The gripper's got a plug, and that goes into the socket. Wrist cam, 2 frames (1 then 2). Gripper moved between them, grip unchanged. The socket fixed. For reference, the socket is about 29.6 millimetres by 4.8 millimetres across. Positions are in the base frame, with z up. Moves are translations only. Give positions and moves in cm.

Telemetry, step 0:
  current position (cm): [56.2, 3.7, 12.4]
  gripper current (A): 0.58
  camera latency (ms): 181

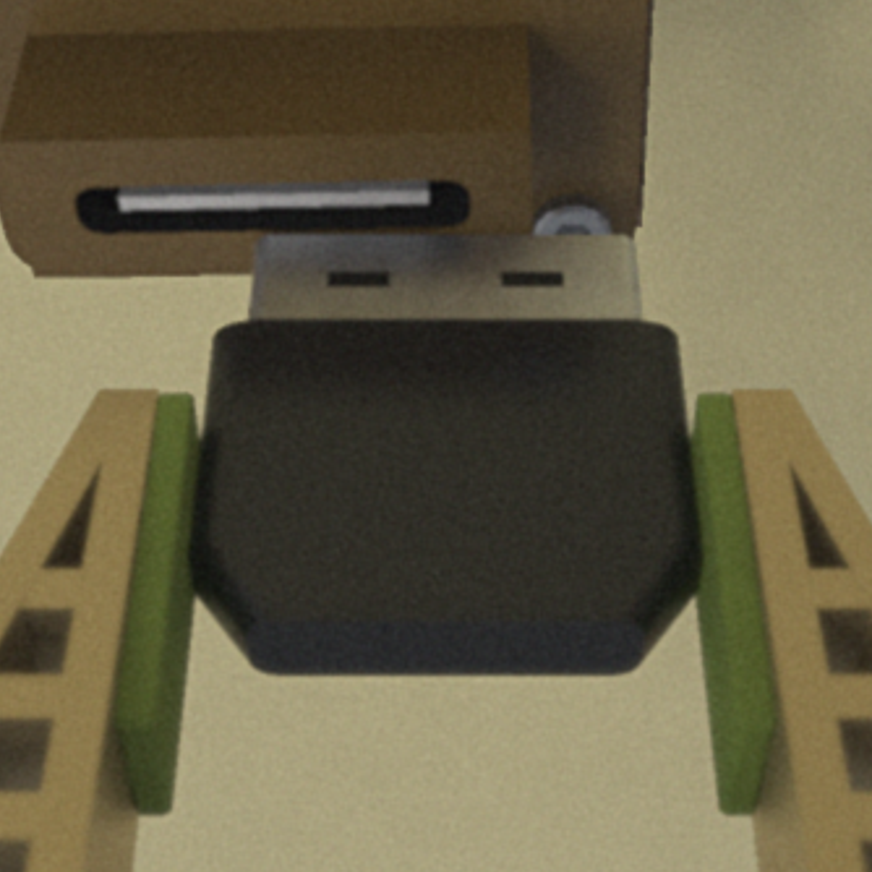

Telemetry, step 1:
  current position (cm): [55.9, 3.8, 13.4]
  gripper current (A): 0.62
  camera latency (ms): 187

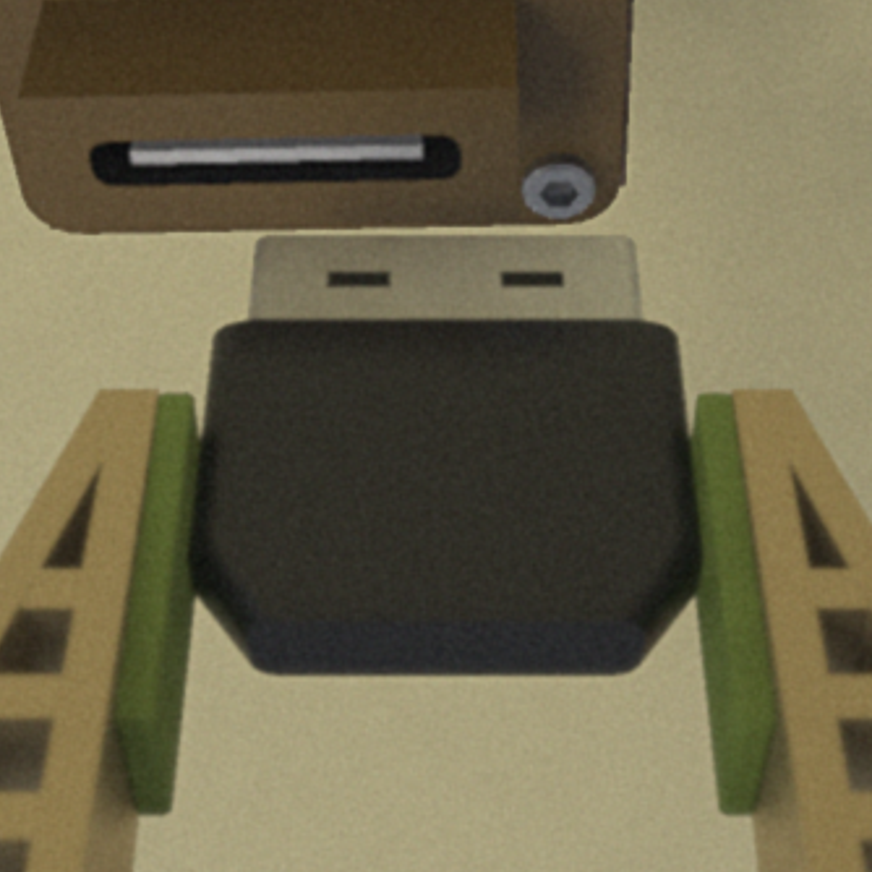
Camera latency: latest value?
187 ms

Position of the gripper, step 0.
[56.2, 3.7, 12.4]

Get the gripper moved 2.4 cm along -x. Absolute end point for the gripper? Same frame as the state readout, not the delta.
[53.5, 3.8, 13.4]
